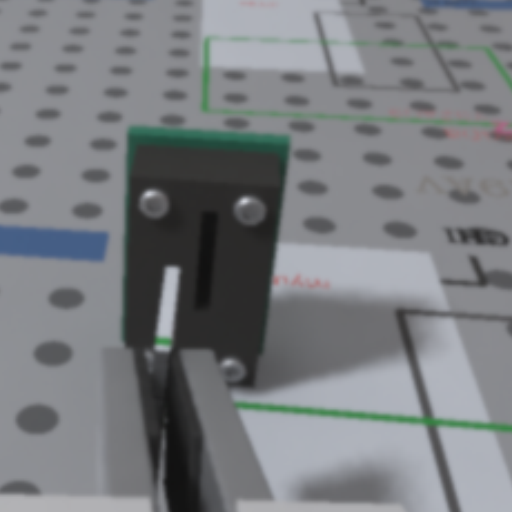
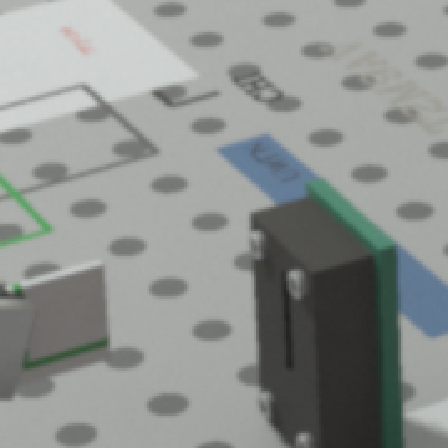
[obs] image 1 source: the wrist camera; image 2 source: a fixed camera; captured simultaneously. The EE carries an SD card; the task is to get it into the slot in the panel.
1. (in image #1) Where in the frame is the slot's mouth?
[205, 262]
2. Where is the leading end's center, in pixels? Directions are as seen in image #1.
[168, 325]
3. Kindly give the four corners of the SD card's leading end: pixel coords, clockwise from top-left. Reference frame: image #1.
[166, 266], [179, 267], [169, 380], [157, 378]
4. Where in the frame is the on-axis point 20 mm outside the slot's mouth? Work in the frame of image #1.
[201, 318]
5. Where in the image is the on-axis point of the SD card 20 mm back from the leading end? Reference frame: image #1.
[158, 404]
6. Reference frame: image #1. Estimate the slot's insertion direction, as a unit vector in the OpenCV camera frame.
[0.17, -0.53, 0.83]
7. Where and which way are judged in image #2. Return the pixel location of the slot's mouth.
[287, 322]
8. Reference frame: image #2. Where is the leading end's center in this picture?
[105, 309]
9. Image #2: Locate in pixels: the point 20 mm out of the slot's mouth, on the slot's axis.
[205, 347]
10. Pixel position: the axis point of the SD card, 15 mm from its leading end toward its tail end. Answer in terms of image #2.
[41, 328]
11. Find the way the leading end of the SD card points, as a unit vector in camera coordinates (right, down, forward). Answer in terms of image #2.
[0.90, -0.23, 0.38]
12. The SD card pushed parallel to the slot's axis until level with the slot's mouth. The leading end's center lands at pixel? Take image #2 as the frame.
[273, 260]
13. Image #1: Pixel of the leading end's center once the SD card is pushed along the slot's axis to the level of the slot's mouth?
[182, 207]
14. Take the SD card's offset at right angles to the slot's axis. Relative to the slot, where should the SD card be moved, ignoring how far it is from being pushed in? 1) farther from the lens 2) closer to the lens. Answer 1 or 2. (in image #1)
1
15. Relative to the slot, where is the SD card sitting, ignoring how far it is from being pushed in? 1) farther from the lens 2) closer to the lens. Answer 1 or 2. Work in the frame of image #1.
2
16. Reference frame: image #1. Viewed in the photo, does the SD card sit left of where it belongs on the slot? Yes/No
Yes
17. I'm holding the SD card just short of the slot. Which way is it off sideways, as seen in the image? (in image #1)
Left.
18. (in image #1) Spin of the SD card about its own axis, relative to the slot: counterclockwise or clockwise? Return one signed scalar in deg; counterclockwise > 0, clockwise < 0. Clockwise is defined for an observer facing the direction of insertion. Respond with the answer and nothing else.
-1
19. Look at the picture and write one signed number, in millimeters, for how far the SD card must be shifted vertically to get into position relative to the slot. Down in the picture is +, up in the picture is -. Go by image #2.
+14.0 mm
